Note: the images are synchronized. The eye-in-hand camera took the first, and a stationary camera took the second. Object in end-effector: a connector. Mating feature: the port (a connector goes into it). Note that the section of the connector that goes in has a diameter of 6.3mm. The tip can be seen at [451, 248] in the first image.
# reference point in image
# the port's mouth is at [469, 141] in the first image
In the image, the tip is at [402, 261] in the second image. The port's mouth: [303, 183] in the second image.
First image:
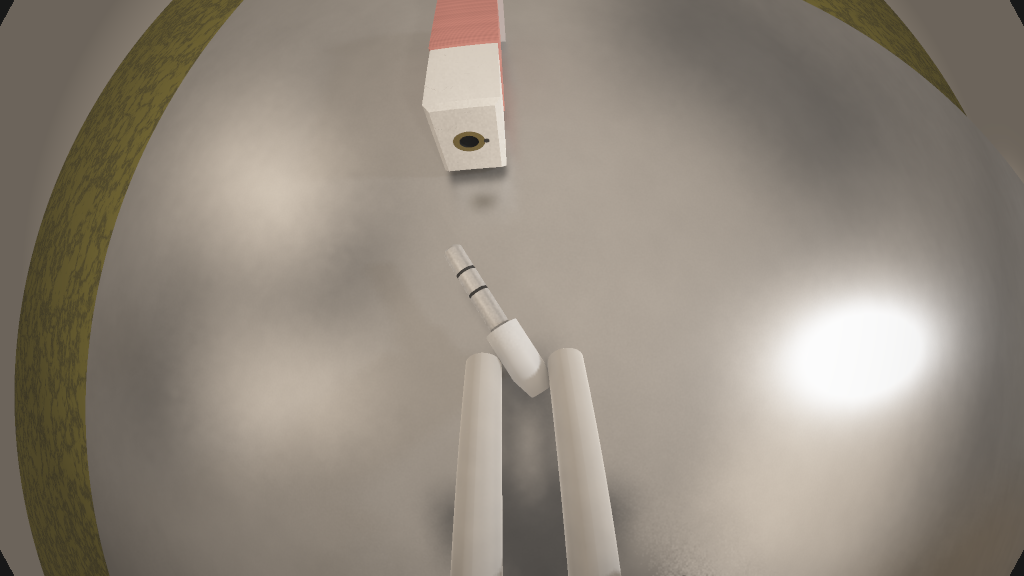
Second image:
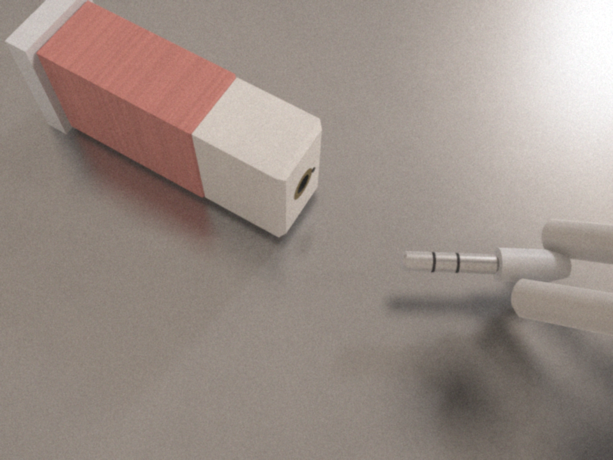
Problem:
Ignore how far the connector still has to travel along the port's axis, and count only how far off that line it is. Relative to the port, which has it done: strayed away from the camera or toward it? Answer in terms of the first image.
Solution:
away

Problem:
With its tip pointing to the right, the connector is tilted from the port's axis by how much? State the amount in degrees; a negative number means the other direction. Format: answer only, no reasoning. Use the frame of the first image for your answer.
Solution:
-29
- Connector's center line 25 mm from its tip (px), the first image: [492, 314]
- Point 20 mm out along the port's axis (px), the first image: [468, 188]
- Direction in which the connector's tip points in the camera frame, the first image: [-0.54, -0.82, 0.21]
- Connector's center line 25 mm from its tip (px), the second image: [481, 263]
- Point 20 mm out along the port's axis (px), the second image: [357, 212]
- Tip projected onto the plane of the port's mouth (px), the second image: [293, 203]
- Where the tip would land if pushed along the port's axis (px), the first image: [453, 148]

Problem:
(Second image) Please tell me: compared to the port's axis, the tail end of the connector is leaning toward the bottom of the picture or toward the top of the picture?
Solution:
Up

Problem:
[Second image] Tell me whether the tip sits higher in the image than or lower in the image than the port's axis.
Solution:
Lower

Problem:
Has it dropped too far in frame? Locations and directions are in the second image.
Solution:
Yes
